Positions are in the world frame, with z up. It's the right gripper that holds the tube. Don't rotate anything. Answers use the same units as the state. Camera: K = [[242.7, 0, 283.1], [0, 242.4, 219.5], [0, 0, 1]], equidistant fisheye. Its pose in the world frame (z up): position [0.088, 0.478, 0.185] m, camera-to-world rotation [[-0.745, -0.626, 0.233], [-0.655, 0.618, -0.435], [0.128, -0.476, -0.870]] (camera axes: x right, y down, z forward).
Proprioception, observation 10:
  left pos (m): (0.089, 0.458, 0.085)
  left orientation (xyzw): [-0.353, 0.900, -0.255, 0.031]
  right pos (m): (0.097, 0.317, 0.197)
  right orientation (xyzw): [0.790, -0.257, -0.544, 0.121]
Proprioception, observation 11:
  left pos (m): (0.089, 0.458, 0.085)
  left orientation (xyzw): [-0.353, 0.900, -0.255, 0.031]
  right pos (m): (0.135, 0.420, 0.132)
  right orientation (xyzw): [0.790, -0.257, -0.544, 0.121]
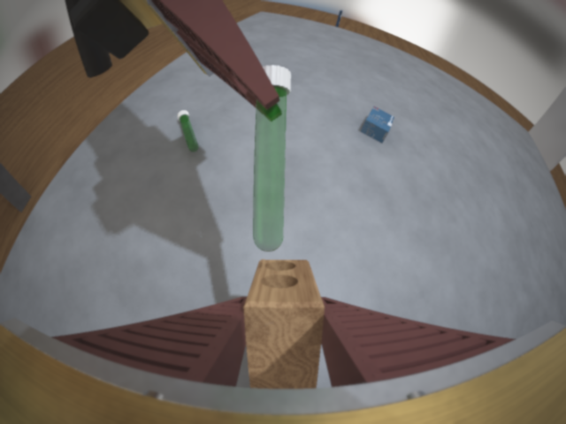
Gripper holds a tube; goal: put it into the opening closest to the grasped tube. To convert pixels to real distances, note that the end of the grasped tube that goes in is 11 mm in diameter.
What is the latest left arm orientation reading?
[-0.353, 0.900, -0.255, 0.031]

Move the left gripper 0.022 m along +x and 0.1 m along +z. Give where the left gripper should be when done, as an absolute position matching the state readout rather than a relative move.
(0.111, 0.458, 0.185)

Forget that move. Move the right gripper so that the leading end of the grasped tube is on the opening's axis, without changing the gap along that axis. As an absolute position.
(0.131, 0.418, 0.135)

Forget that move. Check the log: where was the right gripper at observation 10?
(0.097, 0.317, 0.197)

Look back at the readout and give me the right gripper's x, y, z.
(0.135, 0.420, 0.132)
